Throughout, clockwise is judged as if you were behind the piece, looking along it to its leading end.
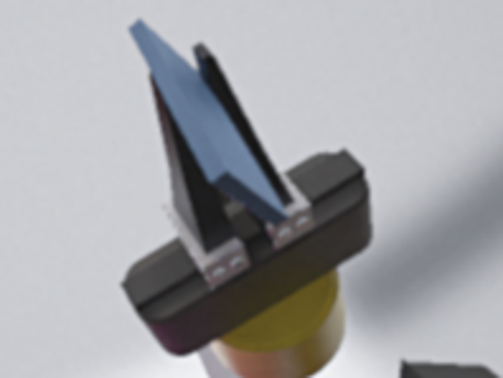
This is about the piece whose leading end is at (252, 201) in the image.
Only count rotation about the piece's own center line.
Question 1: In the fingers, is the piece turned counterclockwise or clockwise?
Clockwise
